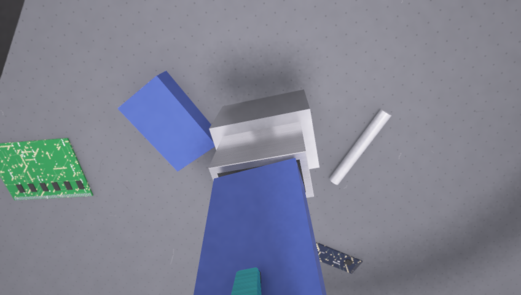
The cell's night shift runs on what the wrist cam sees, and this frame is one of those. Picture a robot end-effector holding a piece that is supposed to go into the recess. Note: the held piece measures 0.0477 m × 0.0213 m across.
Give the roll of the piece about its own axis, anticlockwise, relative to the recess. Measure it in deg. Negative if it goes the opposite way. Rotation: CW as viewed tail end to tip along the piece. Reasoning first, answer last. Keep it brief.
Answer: Across its tip, its midline runs from (220, 191) to (299, 171)
Matched to the recess, that would run from (219, 188) to (300, 173)
So it's rolled about 4° anticlockwise
Answer: +4
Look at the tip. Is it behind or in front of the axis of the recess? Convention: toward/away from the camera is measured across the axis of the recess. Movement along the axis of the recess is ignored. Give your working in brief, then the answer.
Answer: Tip at (259, 181), recess at (261, 182)
Gap along the axis ≈ 4.6 mm
Pushed straight in, it lands at (259, 177)
Its miss has a component of 5.4 px toward the viewer
Scale that way ≈ 1.42 px/mm
Offset = 5.4 / 1.42 = 3.8 mm
Answer: In front
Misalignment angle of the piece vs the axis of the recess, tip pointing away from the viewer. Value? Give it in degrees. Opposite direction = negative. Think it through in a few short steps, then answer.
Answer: Tip at (259, 181)
50 mm back along its center line: (261, 260)
If it were straight, that would be at (251, 246)
The difference has a component of 13.5 px away from the viewer
At about 1.72 px/mm, that's 13.5 / 1.72 = 7.8 mm
Its tail end leans asin(7.8 / 50) = 9° that way, so its tip points toward the viewer
Answer: -9
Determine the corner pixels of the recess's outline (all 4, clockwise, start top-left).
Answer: (217, 173), (299, 159), (305, 192), (227, 204)
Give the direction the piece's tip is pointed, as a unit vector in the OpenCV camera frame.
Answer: [-0.02, -0.58, 0.81]
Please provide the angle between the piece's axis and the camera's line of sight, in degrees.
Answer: 42°
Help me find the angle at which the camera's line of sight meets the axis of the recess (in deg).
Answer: 33°
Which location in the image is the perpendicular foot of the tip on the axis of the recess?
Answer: (261, 187)
